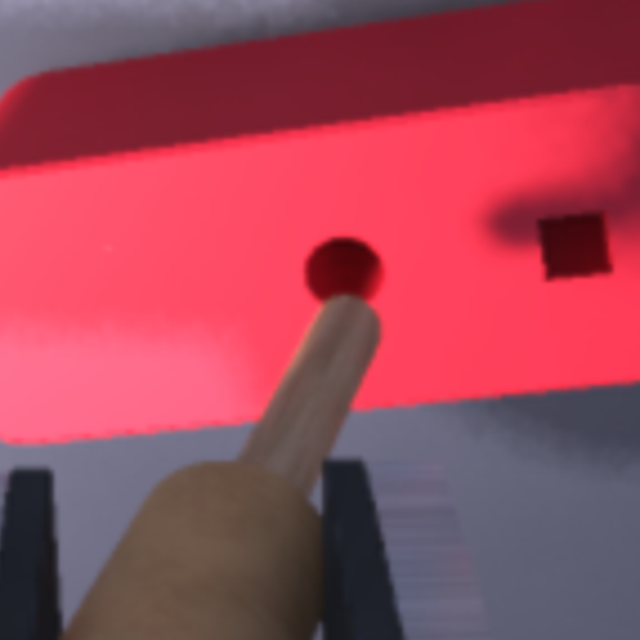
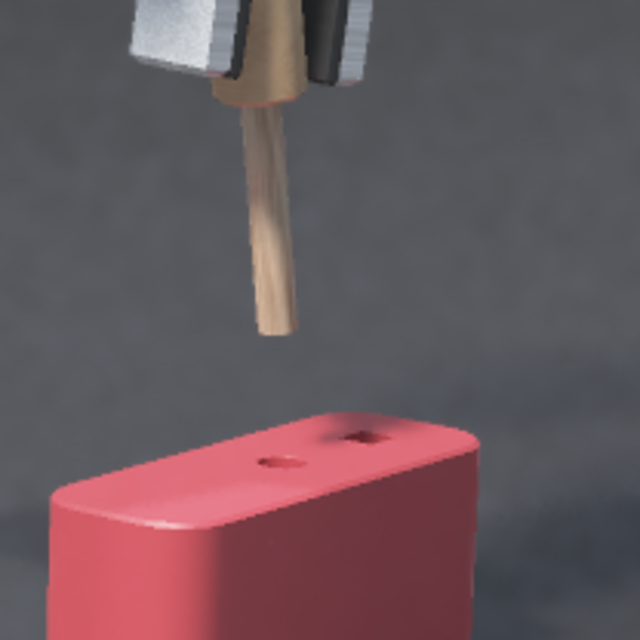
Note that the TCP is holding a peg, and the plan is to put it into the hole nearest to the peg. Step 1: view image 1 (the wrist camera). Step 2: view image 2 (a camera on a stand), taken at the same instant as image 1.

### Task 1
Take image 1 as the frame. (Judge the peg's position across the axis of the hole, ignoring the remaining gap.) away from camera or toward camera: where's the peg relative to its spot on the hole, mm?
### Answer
toward camera, 2 mm

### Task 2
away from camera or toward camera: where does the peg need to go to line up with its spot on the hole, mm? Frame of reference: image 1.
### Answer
away from camera, 2 mm

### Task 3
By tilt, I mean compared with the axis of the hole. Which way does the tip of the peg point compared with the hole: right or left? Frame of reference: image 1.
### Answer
Right

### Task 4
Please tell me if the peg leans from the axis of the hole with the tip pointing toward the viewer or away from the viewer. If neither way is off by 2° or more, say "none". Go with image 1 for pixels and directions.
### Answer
none

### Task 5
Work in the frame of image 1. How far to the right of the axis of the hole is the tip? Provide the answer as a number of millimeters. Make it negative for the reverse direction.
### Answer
+1

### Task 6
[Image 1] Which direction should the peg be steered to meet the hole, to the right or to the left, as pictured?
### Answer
It should be steered to the left.
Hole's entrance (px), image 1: (344, 274)
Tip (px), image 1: (348, 328)
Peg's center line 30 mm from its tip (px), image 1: (219, 583)
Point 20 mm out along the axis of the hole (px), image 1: (326, 403)
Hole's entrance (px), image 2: (282, 462)
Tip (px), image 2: (278, 328)
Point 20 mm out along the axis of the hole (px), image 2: (288, 283)
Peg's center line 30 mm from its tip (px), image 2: (257, 63)
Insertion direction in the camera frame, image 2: [-0.03, 0.95, 0.31]
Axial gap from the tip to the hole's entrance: 14 mm
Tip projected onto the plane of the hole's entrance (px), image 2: (273, 456)
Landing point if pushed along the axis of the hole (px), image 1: (359, 242)
